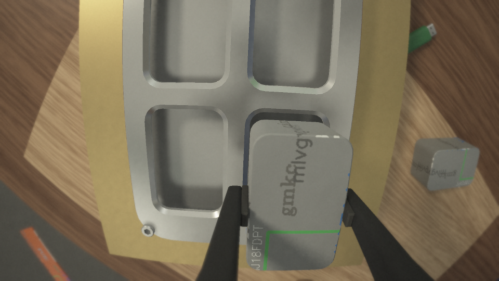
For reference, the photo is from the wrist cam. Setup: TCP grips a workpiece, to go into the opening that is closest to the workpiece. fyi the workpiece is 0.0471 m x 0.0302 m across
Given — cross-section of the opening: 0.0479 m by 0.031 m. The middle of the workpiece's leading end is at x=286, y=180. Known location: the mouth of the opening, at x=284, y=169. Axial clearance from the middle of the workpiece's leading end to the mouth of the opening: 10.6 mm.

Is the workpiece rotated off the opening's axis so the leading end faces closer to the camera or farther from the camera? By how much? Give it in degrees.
farther, 5 deg
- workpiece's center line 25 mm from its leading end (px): x=297, y=209
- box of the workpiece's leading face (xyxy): [246, 120, 329, 231]
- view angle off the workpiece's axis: 23 deg
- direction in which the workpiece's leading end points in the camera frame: [-0.01, -0.22, 0.98]
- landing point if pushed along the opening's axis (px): x=283, y=169
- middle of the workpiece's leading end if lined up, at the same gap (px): x=287, y=180
